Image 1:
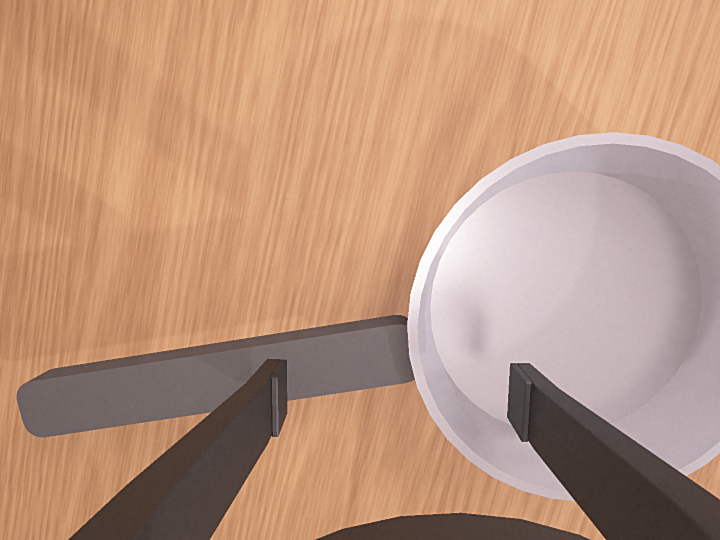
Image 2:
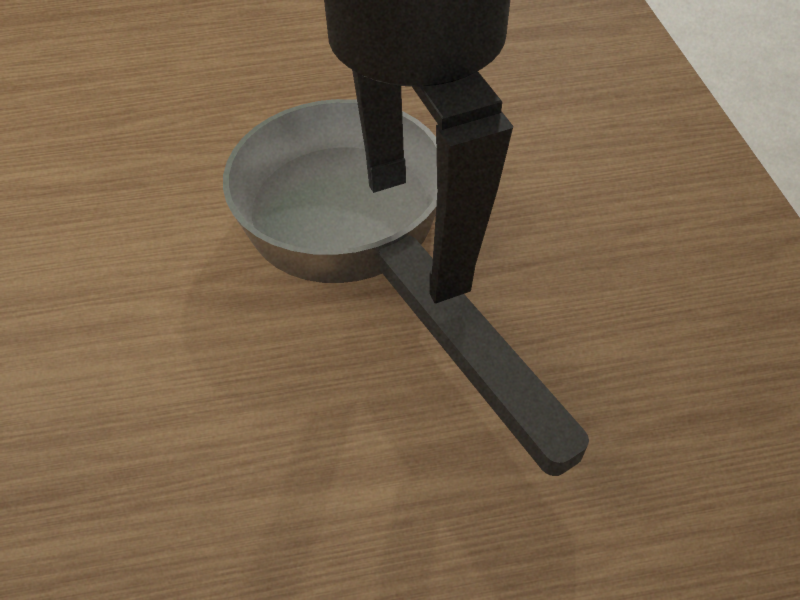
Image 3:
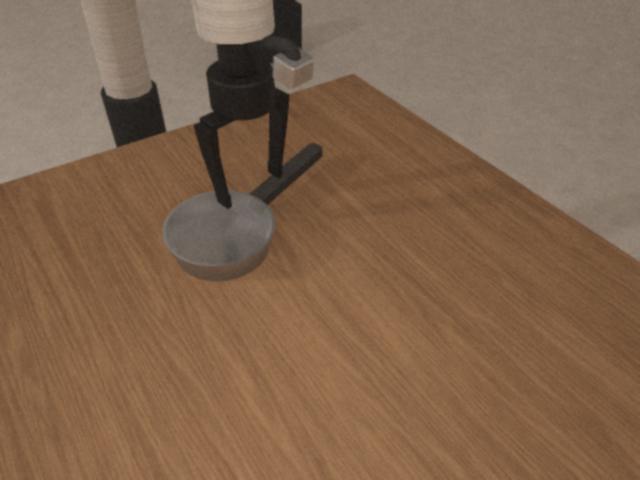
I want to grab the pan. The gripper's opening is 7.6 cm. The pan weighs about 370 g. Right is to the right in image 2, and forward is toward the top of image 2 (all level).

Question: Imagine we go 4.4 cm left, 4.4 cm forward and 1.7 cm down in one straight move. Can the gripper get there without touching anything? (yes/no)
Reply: no
